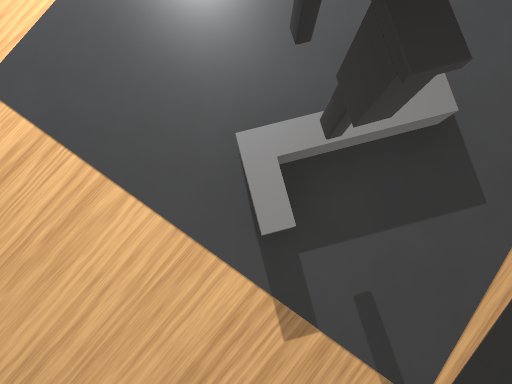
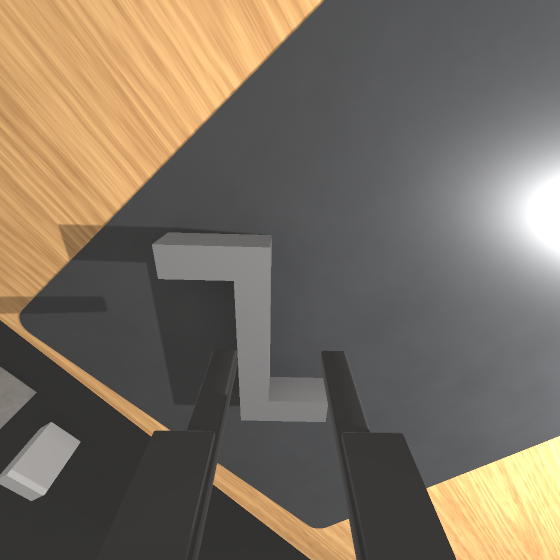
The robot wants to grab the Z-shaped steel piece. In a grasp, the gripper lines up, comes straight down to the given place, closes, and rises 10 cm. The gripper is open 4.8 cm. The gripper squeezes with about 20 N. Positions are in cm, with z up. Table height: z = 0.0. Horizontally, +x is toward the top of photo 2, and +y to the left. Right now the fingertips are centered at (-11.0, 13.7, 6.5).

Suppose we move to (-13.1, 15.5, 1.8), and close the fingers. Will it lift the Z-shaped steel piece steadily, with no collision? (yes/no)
yes

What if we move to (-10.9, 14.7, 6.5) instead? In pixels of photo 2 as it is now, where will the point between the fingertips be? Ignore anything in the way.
(261, 355)

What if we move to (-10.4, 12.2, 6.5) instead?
(305, 348)
